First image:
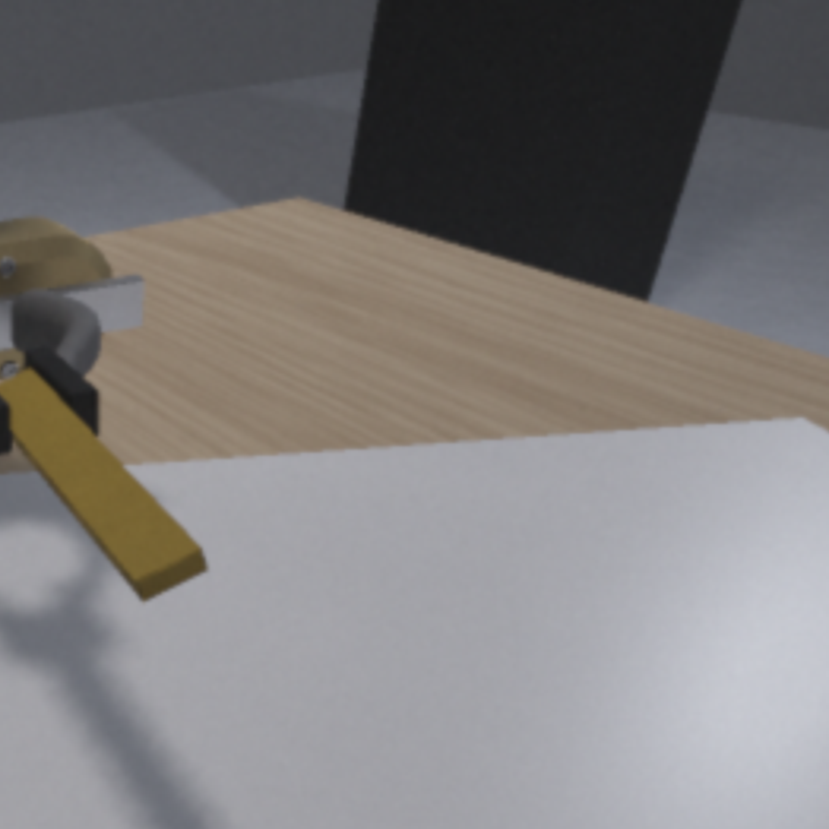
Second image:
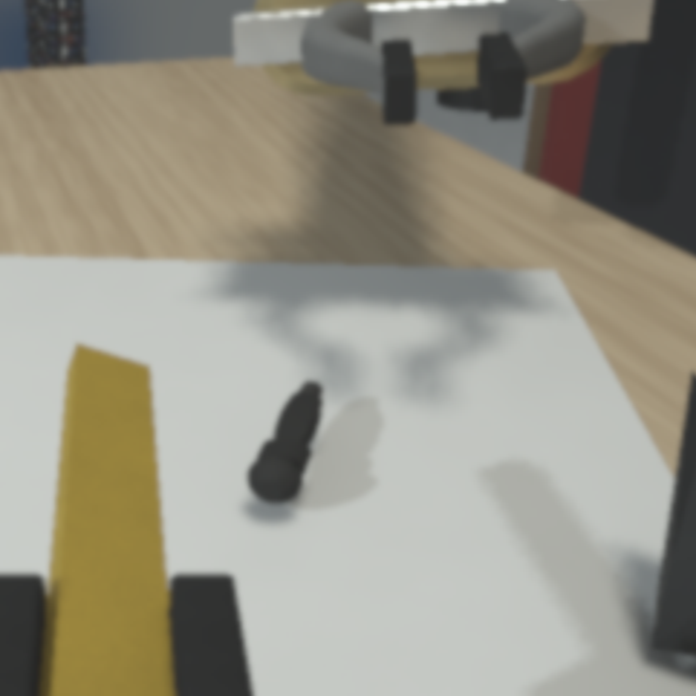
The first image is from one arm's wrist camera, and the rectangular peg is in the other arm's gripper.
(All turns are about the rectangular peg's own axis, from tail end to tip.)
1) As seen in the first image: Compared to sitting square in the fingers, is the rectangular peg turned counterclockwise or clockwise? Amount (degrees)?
18.9 degrees counterclockwise
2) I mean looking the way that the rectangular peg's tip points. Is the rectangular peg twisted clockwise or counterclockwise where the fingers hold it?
clockwise
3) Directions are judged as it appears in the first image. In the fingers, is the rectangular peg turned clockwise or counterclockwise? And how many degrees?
18.9 degrees counterclockwise
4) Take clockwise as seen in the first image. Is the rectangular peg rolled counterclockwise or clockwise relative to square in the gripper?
counterclockwise
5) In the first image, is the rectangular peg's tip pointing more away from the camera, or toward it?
toward
